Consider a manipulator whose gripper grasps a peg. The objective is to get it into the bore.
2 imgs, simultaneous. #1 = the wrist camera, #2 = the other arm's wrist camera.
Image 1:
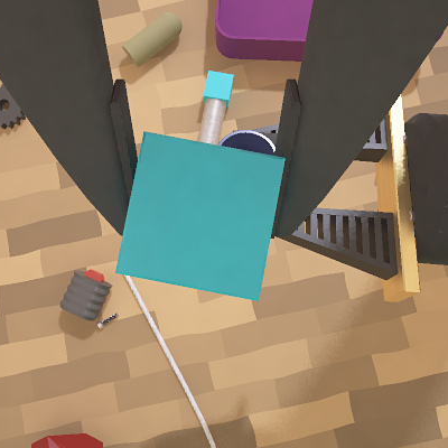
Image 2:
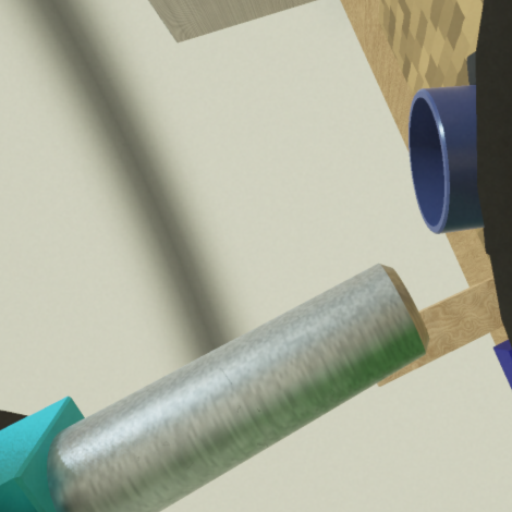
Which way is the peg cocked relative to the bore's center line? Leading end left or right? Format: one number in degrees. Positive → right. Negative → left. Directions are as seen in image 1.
-2

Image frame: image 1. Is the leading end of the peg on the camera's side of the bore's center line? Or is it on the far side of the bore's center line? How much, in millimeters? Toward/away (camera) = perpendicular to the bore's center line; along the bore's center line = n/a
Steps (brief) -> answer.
Image 1: leading end at (206, 219), bore at (246, 157)
Image 2: leading end at (409, 303), bore at (425, 162)
Let g be the gap along the axis, d the offset away from image 1's camera, and s the offset to the right in image 1
s ≈ -12.7 mm
In image 1 it looks -24.9 mm out along the axis: 0.47 g + 0.88 d + 0.07 s = -24.9
In image 2 it looks 6.2 mm out along the axis: 0.97 g - 0.01 d - 0.24 s = 6.2
Solving: g = 3.0 mm, d = -28.9 mm
So: Camera's side, 28.9 mm

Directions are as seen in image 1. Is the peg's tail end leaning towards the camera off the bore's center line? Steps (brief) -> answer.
Leading end at (206, 219)
50 mm back along its center line: (204, 217)
If it were straight, that would be at (206, 155)
The difference has a component of 58.0 px towards the camera
At about 3.55 px/mm, that's 58.0 / 3.55 = 16.3 mm
Its tail end leans asin(16.3 / 50) = 19° that way, so its leading end points away from the camera
So: Yes

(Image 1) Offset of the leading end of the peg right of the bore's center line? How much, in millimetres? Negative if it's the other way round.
-12.7
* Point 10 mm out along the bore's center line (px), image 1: (248, 145)
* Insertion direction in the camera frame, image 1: [0.00, 0.38, 0.93]
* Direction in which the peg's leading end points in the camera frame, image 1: [0.01, 0.05, 1.00]
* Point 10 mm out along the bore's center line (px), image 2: (369, 168)
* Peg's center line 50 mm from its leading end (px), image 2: (164, 440)
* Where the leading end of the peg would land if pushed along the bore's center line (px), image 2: (423, 300)
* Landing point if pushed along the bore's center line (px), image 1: (206, 222)

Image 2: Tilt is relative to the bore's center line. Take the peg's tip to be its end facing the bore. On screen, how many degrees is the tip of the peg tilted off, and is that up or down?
19°, up

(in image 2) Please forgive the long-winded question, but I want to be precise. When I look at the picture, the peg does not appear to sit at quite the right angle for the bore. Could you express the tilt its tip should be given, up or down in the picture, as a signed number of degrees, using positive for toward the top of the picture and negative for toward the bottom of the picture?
-19°
